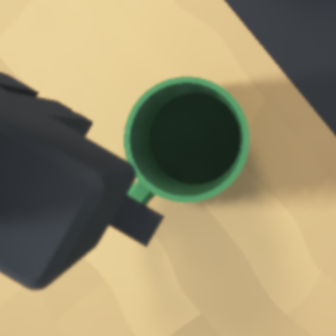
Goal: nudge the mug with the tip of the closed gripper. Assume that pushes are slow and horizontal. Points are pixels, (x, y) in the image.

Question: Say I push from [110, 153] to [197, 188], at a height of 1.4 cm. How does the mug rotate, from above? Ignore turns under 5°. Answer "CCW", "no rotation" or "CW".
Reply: CCW
